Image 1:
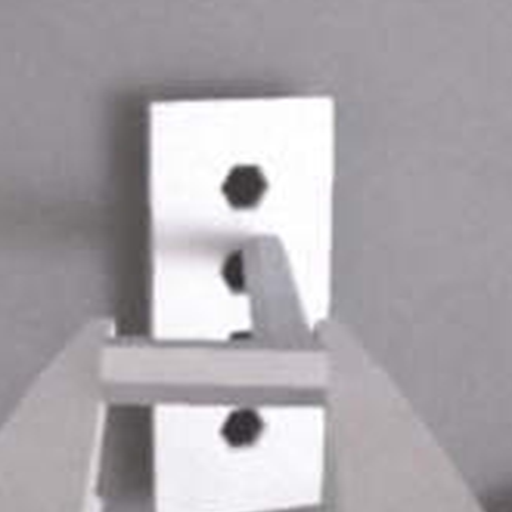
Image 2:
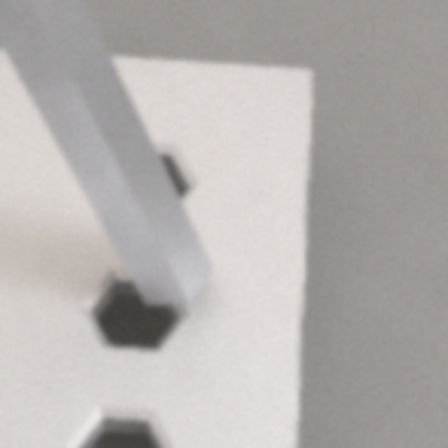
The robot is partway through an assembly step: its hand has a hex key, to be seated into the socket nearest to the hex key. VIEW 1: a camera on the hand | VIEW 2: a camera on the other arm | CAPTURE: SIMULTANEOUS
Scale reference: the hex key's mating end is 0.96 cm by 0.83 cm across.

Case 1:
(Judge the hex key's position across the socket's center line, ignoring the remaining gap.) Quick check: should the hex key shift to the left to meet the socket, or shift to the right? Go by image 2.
It should shift to the left.

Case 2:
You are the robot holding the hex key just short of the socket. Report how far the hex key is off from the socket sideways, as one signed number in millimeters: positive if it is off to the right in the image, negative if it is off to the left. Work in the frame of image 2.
+4 mm

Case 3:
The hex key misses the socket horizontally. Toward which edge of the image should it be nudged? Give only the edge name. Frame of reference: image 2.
left

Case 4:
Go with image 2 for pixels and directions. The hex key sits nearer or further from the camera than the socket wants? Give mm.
Further, 4 mm.

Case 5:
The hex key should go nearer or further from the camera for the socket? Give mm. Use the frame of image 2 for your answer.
Nearer, 4 mm.

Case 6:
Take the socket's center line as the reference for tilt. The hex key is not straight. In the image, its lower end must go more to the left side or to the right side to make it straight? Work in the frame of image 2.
left

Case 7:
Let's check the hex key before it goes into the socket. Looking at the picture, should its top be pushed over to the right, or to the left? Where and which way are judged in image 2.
Right

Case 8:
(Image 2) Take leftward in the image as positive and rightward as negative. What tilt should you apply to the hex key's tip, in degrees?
17°

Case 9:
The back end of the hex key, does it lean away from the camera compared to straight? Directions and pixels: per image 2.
Yes

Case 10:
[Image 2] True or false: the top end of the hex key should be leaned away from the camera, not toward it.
False
